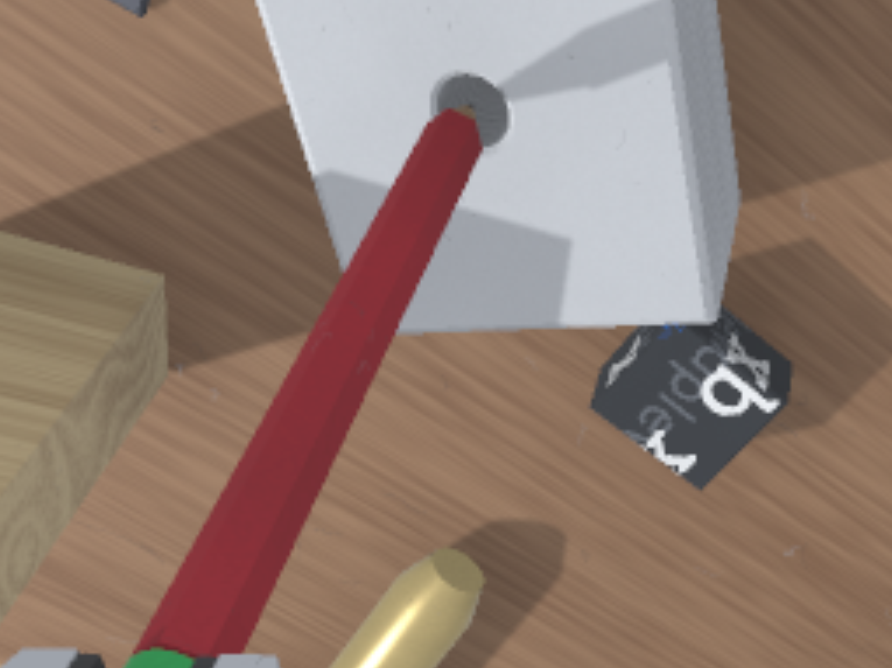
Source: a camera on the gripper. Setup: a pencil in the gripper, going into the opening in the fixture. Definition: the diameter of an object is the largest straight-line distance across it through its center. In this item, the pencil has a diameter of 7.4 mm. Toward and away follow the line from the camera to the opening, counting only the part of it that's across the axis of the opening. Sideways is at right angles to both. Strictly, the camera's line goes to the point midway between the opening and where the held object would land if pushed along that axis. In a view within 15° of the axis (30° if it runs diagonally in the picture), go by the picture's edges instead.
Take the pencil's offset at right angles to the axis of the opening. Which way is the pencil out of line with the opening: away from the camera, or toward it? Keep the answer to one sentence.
It is out of line toward the camera.
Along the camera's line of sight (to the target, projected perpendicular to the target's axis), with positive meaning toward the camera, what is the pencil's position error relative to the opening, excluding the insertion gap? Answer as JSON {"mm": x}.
{"mm": 1}
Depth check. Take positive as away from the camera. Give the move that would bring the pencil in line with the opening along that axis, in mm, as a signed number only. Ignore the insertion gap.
+1
